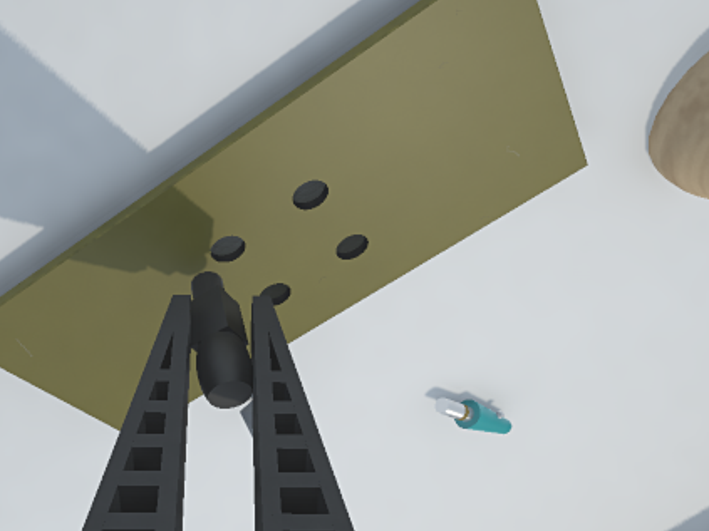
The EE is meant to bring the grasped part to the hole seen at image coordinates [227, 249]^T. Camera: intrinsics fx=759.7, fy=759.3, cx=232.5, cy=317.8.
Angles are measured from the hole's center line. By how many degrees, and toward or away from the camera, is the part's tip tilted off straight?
3 degrees, away from the camera.

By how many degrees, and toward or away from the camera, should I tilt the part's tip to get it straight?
3 degrees, toward the camera.

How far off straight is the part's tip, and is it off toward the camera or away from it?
3°, away from the camera

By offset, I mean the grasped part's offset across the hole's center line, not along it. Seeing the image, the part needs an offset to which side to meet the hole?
The right

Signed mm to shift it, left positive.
-7.4 mm

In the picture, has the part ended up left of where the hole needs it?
Yes

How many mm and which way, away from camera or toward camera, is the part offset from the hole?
3.7 mm away from the camera.

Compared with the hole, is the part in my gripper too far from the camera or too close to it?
It's too far from the camera.

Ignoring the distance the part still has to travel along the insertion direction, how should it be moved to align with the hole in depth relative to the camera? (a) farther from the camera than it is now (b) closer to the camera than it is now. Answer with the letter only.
b

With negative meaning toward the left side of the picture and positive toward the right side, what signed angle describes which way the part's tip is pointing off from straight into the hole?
+4°

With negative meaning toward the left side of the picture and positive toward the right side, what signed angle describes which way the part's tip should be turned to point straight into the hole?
-4°

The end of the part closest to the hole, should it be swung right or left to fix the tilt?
It should be swung left.
